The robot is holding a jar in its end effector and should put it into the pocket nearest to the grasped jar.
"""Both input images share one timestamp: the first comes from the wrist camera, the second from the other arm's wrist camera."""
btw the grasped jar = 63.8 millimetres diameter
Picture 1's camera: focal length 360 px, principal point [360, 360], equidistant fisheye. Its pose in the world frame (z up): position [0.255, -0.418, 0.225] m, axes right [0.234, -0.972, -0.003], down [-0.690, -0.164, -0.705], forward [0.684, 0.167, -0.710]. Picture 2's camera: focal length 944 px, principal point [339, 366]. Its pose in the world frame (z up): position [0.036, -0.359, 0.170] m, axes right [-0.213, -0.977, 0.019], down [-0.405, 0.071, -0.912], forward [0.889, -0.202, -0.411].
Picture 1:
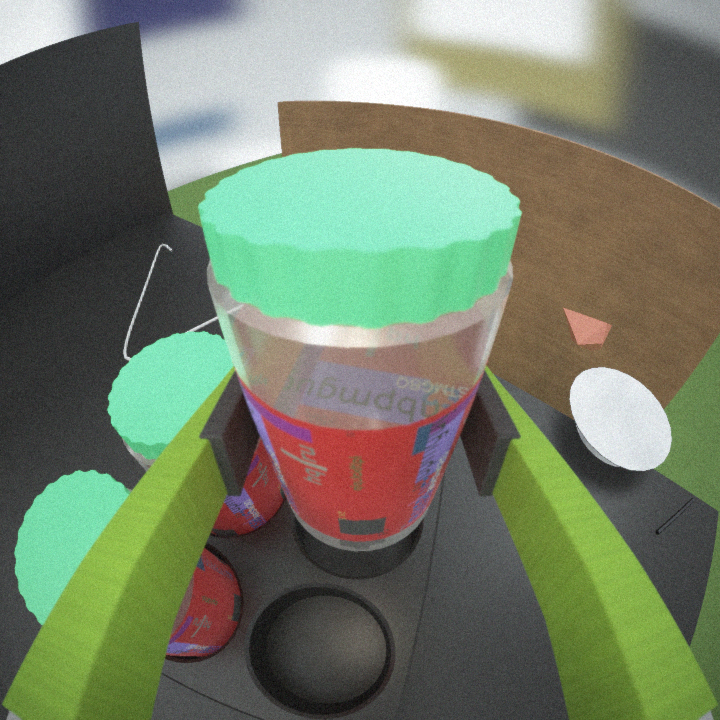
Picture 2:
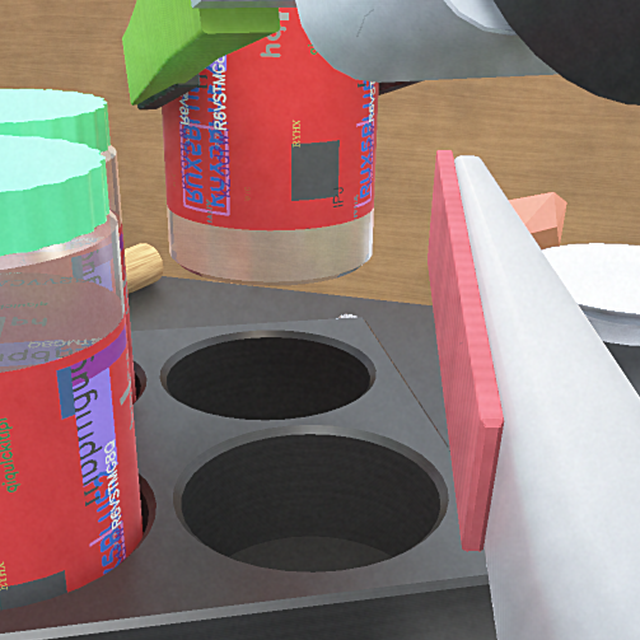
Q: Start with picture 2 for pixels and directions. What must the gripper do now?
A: It's lined up and straight, so slide it straight in.
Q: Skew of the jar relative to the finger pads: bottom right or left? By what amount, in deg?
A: 0°
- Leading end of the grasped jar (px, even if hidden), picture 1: [360, 483]
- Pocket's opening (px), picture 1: [357, 514]
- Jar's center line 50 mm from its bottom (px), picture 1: [360, 417]
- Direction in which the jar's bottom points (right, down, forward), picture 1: [0.00, 0.70, 0.71]
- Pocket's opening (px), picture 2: [268, 370]
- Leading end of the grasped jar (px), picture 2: [271, 254]
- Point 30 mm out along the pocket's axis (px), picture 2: [267, 285]
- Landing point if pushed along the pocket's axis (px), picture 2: [273, 368]
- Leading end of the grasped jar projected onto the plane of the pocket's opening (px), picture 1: [360, 513]
